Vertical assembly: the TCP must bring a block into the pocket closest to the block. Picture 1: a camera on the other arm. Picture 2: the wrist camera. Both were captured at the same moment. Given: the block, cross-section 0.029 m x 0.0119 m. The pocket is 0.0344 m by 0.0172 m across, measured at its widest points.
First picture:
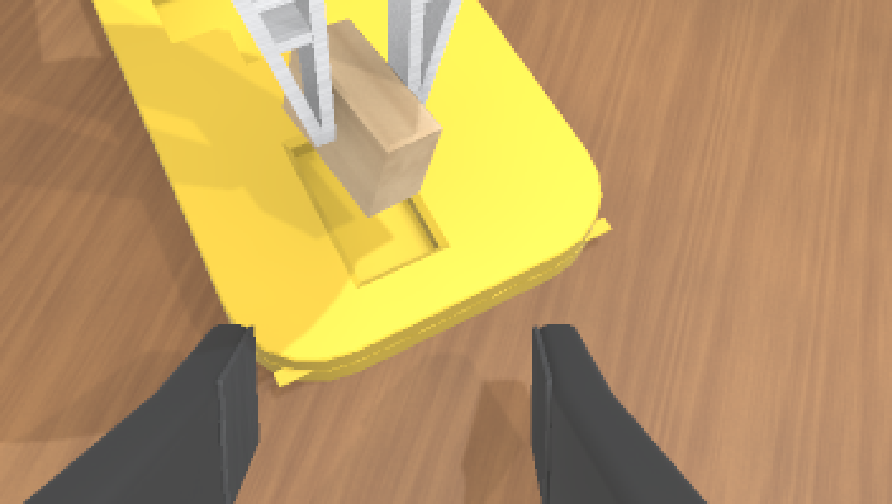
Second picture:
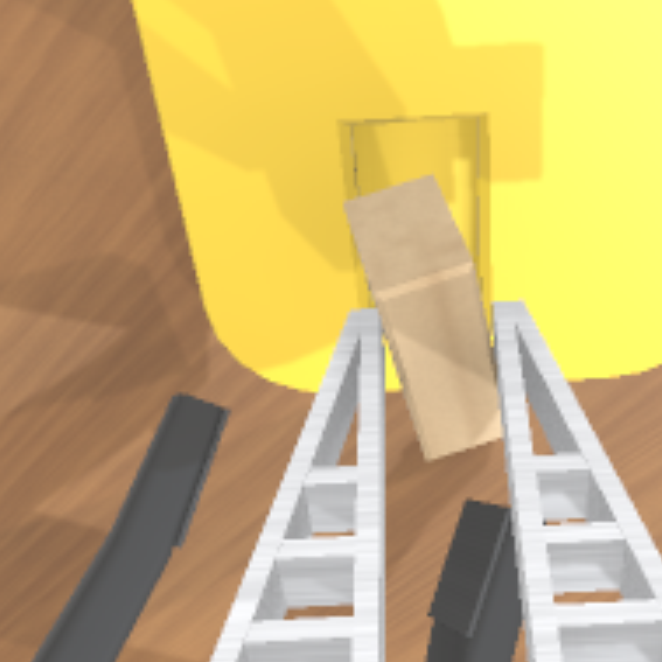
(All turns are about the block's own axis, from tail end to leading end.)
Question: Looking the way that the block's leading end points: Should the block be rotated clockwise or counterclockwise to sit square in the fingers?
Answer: Clockwise
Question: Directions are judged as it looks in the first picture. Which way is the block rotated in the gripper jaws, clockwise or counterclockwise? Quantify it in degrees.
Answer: Counterclockwise, 9°
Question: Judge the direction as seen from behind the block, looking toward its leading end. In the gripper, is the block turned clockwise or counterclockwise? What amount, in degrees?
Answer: Counterclockwise, 9°
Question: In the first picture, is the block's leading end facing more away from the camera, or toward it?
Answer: Away
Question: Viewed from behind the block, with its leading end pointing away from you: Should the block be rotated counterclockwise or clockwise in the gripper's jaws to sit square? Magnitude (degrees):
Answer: Clockwise, 9°
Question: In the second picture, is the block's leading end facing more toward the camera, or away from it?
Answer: Away
